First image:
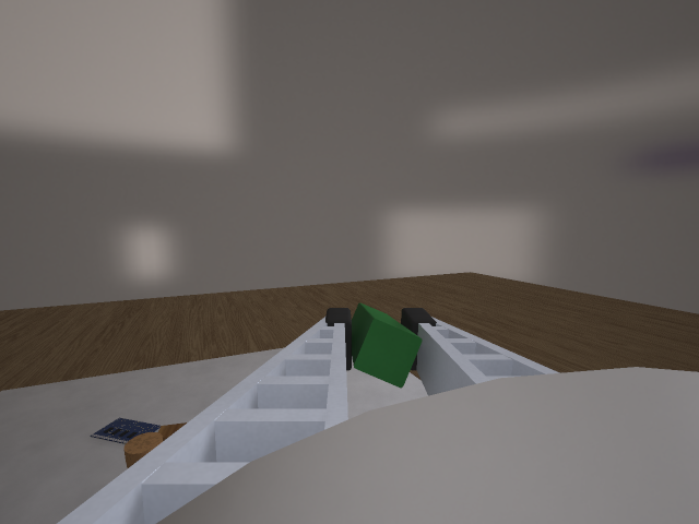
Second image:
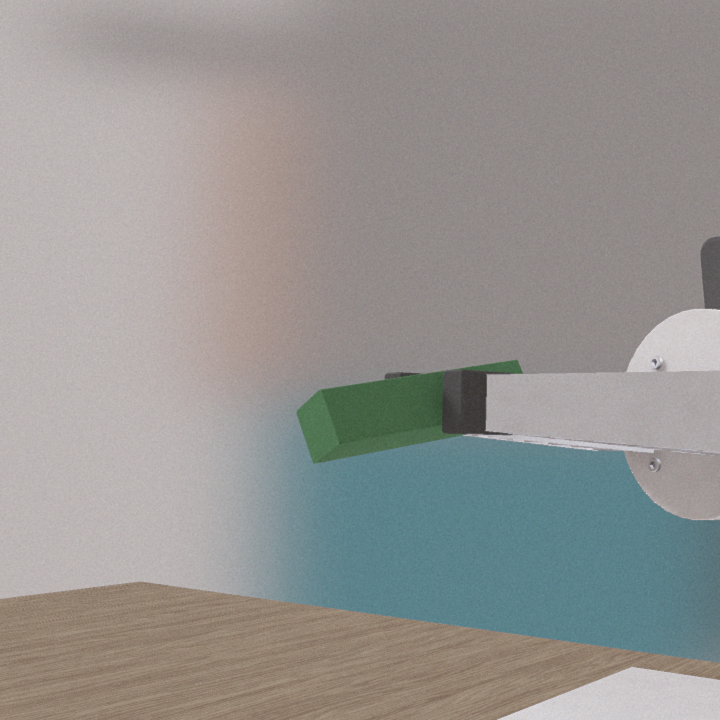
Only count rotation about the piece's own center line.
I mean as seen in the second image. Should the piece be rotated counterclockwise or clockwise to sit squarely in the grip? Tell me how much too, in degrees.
23° clockwise
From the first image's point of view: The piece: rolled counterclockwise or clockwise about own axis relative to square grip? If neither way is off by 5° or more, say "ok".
Clockwise
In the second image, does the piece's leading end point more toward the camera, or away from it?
Toward
